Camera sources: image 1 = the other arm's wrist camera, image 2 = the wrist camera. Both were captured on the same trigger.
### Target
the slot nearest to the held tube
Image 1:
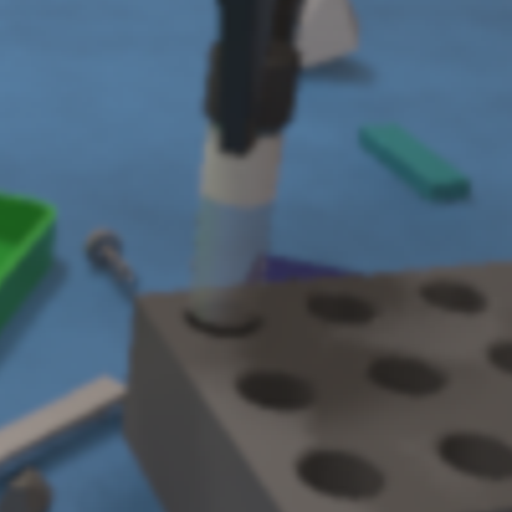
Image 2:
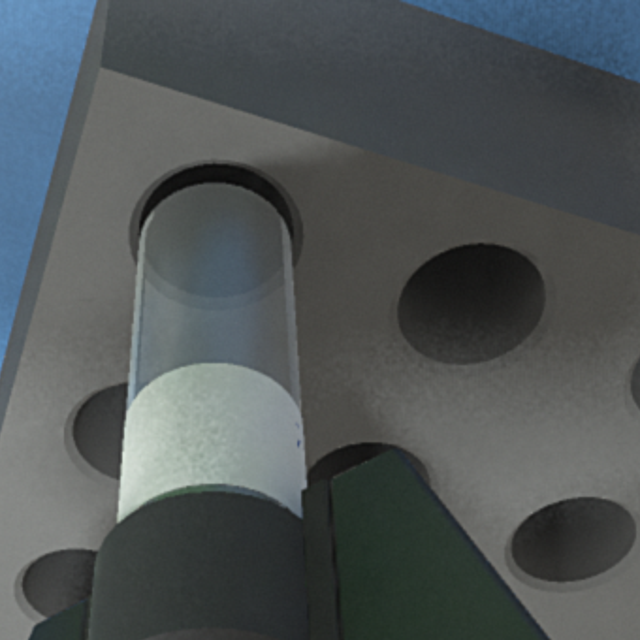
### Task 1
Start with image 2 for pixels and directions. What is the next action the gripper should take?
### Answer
It's lined up and straight, so guide it straight in.
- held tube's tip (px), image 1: (222, 312)
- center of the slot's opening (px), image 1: (222, 317)
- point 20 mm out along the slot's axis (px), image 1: (233, 237)
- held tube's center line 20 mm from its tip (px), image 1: (233, 230)
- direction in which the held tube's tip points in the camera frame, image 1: [-0.06, 0.86, 0.51]
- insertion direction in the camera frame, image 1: [-0.06, 0.86, 0.51]
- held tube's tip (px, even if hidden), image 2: (215, 245)
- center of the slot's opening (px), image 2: (216, 238)
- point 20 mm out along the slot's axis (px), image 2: (215, 358)
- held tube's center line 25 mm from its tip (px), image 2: (214, 401)
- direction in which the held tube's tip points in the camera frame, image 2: [0.00, -0.74, 0.67]
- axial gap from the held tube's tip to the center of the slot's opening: 1.4 mm
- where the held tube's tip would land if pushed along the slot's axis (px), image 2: (215, 237)
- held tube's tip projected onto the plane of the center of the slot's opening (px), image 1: (222, 317)
